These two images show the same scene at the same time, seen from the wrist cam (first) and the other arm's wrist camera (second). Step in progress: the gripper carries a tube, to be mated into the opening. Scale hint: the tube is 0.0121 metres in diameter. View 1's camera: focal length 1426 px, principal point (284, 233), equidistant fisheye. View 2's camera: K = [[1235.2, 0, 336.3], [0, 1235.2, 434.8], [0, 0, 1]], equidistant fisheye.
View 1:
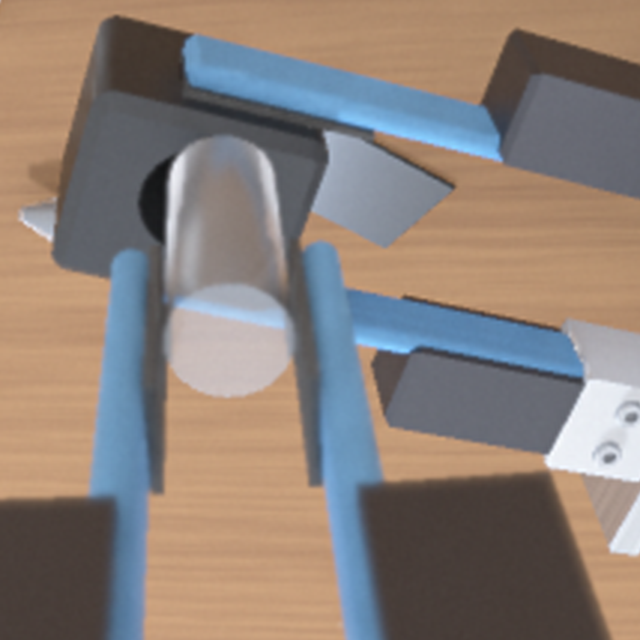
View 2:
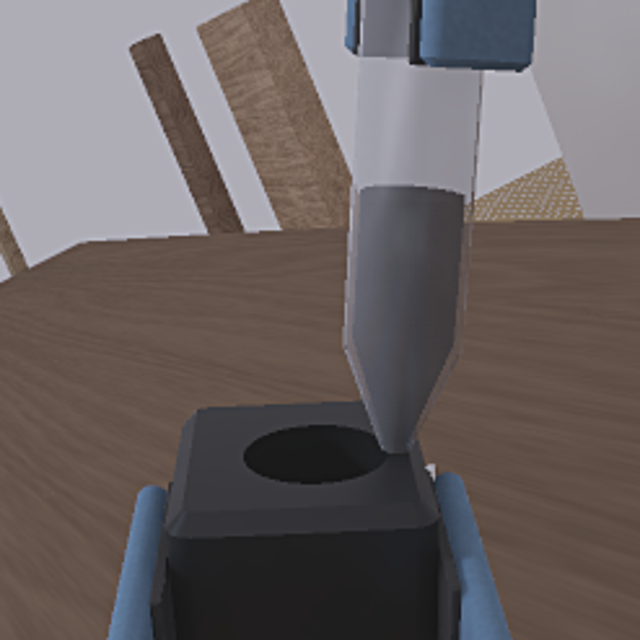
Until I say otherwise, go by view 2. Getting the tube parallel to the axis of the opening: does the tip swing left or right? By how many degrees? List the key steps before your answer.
Tip at (395, 448)
30 mm back along its center line: (415, 159)
If it were straight, that would be at (391, 161)
The difference has a component of 24.8 px right
At about 10.34 px/mm, that's 24.8 / 10.34 = 2.4 mm
Its back end leans asin(2.4 / 30) = 5° that way, so its tip points left
Answer: Right, 5°
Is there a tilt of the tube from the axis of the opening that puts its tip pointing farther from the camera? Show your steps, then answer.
Tip at (395, 448)
30 mm back along its center line: (415, 159)
If it were straight, that would be at (391, 161)
The difference has a component of 3.1 px farther from the camera
At about 1.91 px/mm, that's 3.1 / 1.91 = 1.6 mm
Its back end leans asin(1.6 / 30) = 3° that way, so its tip points closer to the camera
Answer: No
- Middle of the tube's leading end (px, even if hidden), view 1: (220, 148)
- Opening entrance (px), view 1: (198, 203)
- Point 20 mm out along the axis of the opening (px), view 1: (204, 291)
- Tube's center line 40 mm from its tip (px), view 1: (227, 305)
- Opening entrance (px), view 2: (316, 453)
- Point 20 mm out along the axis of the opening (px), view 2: (309, 266)
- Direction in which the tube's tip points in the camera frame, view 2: [-0.05, 0.94, 0.34]
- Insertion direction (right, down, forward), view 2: [0.03, 0.92, 0.39]
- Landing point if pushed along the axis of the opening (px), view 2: (395, 450)
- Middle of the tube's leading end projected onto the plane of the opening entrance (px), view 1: (220, 147)
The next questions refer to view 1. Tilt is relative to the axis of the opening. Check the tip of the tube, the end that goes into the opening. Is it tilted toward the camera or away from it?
Away from it
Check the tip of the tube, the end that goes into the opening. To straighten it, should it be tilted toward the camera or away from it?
Toward the camera
